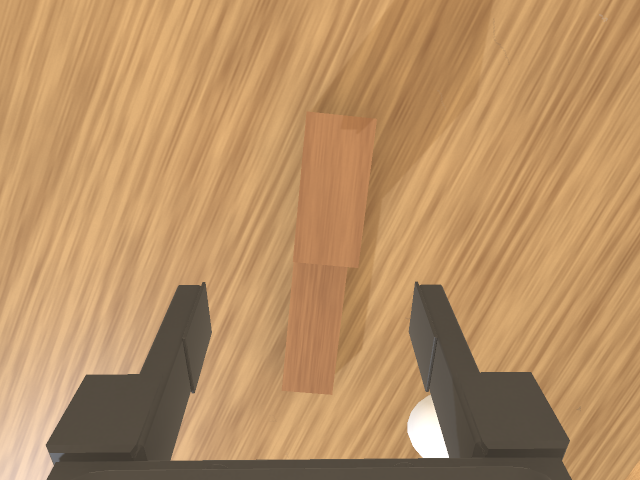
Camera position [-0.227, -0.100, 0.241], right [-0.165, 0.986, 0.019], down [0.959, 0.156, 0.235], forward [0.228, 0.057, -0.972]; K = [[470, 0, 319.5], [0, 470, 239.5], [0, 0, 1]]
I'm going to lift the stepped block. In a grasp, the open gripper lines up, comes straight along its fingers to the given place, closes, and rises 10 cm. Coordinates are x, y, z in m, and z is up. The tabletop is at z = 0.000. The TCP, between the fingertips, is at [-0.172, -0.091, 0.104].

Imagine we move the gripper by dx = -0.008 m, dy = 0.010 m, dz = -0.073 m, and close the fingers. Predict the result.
It's held firmly, and lifts cleanly.

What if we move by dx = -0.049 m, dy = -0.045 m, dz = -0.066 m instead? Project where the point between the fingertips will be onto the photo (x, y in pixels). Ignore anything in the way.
[224, 124]

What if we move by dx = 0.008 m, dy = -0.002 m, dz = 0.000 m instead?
[299, 331]

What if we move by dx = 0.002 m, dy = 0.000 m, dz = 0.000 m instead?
[309, 312]

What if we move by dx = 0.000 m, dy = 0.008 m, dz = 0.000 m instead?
[335, 311]

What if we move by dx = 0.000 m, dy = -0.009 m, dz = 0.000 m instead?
[282, 303]

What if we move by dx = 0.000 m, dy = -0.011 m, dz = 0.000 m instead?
[274, 302]

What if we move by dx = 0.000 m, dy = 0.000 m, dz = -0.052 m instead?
[310, 261]

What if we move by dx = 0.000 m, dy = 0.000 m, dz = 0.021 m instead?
[310, 336]
